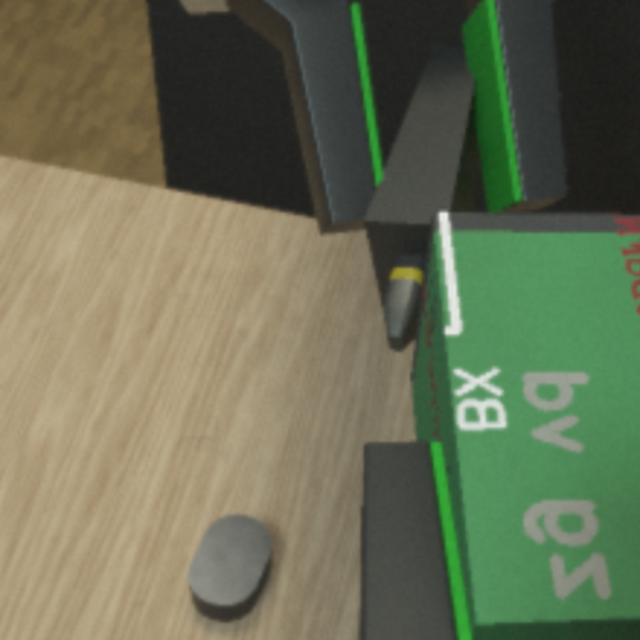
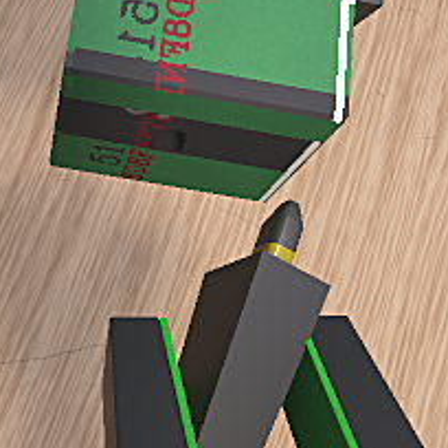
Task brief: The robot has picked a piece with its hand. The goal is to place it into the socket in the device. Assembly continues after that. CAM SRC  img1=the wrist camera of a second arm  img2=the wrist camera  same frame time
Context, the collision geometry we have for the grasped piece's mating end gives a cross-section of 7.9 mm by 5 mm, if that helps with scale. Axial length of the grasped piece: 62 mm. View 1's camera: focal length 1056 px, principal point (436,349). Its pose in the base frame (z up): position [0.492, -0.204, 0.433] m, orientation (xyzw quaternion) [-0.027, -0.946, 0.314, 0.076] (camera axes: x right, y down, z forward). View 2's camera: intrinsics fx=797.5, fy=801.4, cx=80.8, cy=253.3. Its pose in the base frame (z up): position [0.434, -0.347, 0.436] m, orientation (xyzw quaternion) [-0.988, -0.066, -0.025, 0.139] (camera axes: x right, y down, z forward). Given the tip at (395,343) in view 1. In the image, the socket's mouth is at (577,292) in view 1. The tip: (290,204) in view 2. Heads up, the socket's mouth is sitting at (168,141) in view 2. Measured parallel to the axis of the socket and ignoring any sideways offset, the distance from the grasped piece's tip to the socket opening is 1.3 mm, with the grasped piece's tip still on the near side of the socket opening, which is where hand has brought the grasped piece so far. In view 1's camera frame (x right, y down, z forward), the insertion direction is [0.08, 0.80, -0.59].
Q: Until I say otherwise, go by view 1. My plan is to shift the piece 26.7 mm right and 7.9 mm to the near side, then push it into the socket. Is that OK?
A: No. Swing the piece's back end 14° left and 3° to the near side, pivoting on its tip. Turn it 11° counterclockwise, as seen from its back end. Then make that move, and push it straight in.

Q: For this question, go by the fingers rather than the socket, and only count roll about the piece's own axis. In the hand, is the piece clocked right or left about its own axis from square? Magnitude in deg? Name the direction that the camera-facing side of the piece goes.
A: Left, 12°

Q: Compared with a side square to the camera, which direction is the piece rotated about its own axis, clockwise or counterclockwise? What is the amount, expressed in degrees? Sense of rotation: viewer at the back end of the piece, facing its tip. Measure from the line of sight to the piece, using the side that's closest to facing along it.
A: Clockwise, 16°
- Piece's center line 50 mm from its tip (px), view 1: (450,121)
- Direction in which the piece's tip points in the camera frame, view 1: [-0.17, 0.78, -0.60]
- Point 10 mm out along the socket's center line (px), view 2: (160,202)
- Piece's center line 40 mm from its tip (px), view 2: (212,424)
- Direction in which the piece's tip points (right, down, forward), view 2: [0.38, -0.88, 0.29]
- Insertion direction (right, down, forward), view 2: [0.14, -0.95, 0.28]
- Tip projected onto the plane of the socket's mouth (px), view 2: (290,197)
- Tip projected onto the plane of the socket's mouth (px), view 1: (396,351)
